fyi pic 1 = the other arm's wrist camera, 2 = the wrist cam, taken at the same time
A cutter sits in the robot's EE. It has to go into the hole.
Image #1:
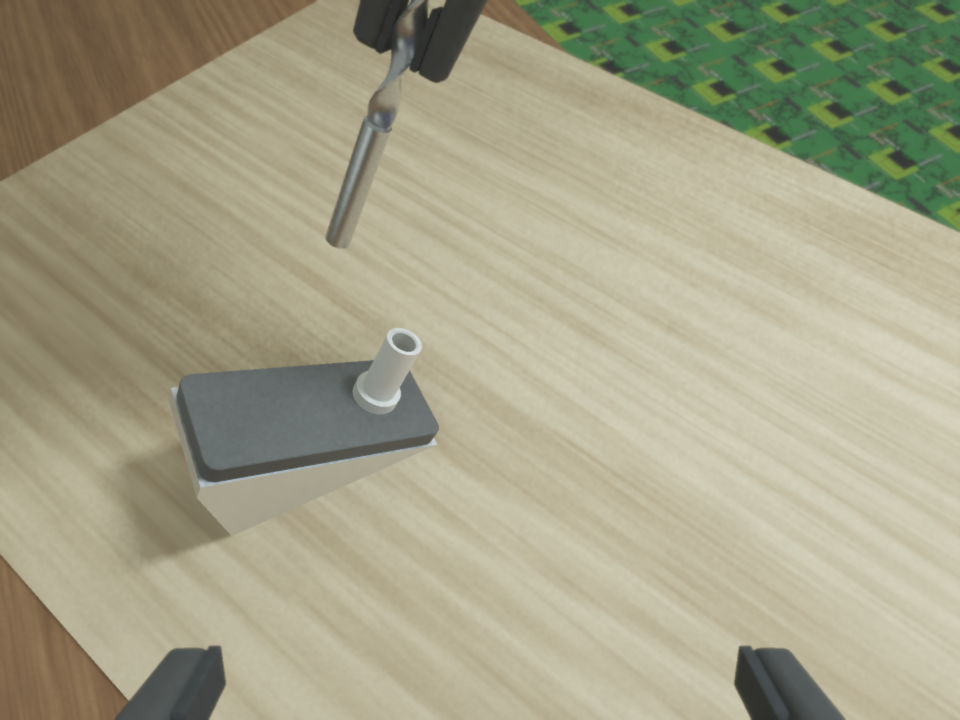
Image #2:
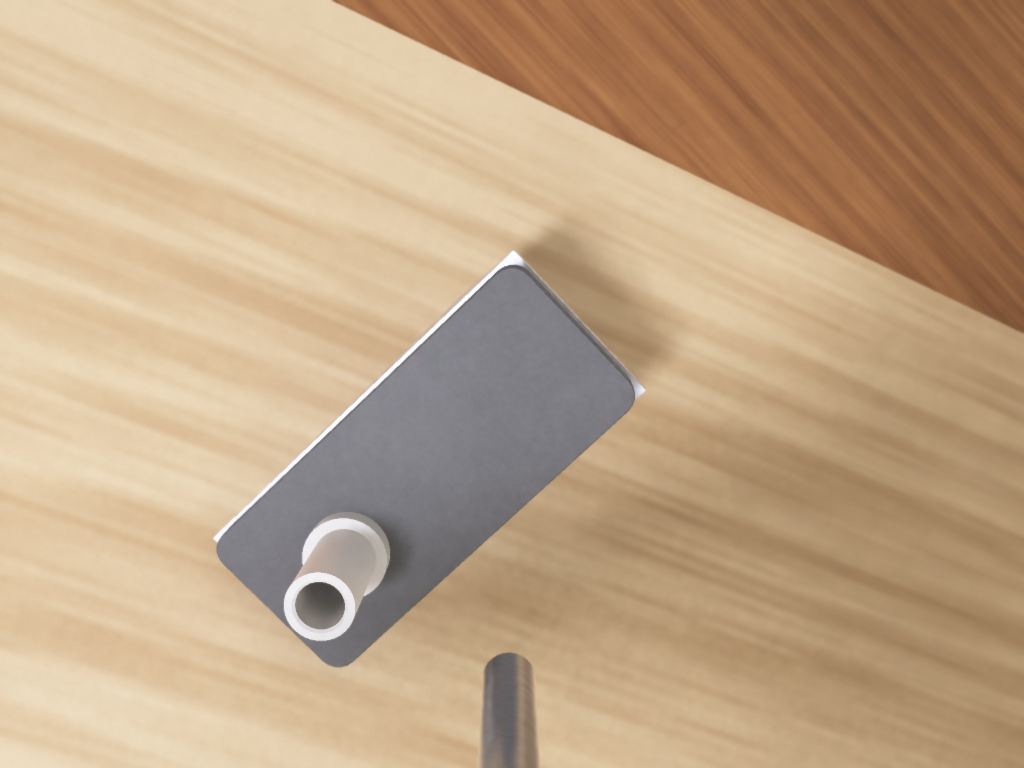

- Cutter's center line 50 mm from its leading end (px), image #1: (389, 90)
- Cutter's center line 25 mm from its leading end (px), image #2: (508, 752)
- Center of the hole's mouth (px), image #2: (319, 606)
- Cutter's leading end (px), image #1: (337, 241)
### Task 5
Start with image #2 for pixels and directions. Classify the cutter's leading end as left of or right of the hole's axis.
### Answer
Right
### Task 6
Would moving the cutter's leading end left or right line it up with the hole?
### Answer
Left
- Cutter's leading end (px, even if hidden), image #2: (508, 675)
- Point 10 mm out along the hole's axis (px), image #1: (416, 319)
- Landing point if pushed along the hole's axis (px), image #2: (512, 624)
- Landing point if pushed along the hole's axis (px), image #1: (318, 289)
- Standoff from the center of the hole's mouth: 19.6 mm
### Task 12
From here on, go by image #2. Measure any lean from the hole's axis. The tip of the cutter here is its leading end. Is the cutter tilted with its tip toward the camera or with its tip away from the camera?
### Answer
It's tilted 3° with its tip away from the camera.
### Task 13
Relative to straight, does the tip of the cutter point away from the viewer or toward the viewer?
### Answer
away
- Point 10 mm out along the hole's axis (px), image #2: (307, 630)
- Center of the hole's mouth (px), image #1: (404, 341)
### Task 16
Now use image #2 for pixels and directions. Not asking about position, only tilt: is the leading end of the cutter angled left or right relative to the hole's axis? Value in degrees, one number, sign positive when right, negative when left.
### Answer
-1
